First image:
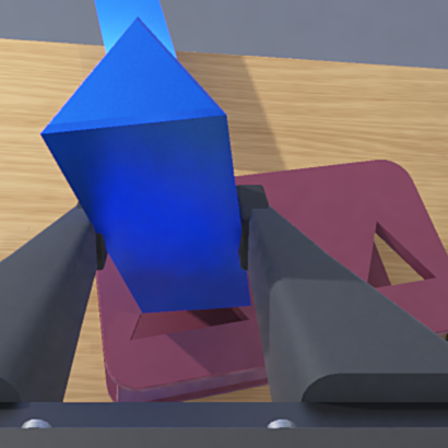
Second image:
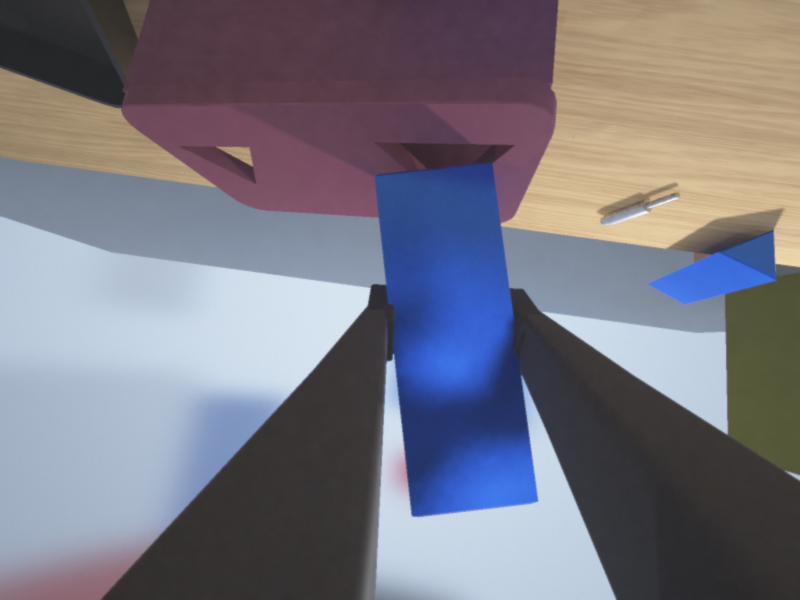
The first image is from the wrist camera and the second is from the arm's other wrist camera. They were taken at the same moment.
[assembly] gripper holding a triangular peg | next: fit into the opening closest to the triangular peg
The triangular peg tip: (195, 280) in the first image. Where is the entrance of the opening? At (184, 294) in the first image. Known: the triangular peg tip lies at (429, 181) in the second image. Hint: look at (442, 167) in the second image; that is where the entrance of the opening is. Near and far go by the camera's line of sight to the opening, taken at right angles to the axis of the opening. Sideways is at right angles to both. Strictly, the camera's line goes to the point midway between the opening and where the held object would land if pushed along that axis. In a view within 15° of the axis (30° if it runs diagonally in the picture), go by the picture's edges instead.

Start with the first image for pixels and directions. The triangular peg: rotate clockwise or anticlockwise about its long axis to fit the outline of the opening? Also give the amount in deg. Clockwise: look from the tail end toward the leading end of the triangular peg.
10° anticlockwise
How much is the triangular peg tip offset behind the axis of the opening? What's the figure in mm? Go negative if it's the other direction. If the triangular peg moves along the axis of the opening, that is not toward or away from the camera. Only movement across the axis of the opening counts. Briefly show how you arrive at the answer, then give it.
The first image: leading end at (195, 280), opening at (184, 294)
The second image: leading end at (429, 181), opening at (442, 167)
Let g be the gap along the axis, d the offset away from the first image's camera, and s the offset to the right in the first image
s ≈ 2.0 mm
In the first image it looks 6.0 mm out along the axis: 0.31 g + 0.95 d - 0.02 s = 6.0
In the second image it looks 5.0 mm out along the axis: 0.84 g + 0.48 d - 0.23 s = 5.0
Solving: g = 3.5 mm, d = 5.2 mm
Answer: 5.2
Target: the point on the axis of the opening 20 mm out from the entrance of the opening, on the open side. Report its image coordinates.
(191, 276)
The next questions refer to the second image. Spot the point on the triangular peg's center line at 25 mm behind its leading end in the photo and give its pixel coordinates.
(437, 250)
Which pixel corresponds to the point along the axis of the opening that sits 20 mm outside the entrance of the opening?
(436, 222)
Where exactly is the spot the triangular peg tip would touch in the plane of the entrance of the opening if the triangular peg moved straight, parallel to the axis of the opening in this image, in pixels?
(430, 172)
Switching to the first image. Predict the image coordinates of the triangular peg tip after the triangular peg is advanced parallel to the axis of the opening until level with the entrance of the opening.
(194, 283)
